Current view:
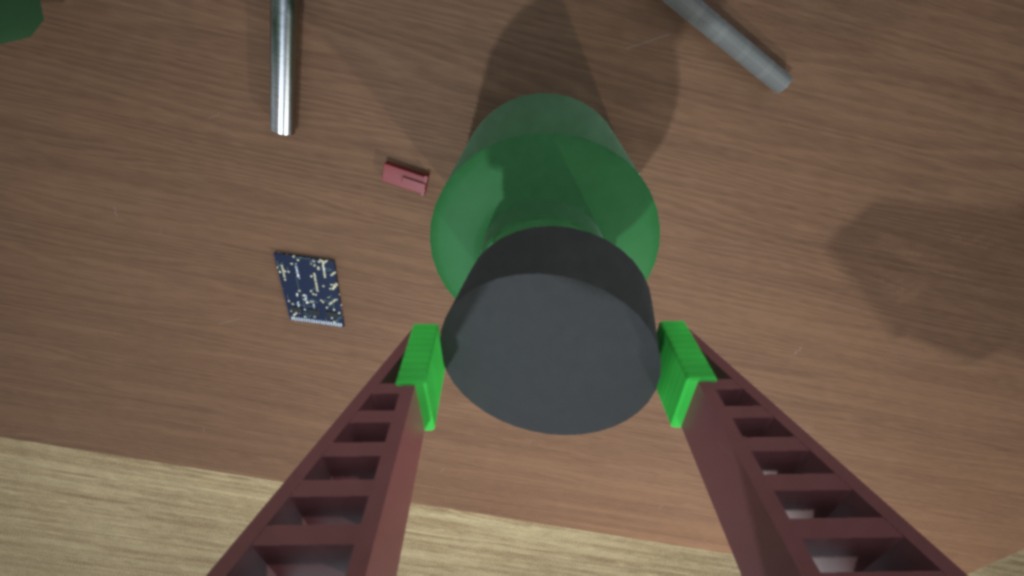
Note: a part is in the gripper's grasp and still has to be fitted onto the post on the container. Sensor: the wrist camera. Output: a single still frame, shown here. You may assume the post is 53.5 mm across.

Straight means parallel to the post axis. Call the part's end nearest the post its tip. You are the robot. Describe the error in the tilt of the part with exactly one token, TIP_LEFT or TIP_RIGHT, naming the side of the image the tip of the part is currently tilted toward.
TIP_RIGHT
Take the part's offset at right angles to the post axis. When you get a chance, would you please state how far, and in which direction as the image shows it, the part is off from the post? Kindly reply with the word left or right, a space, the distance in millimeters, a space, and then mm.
right 4 mm
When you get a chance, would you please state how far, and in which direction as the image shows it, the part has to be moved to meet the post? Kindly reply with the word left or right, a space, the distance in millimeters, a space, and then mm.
left 4 mm
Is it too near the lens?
Yes
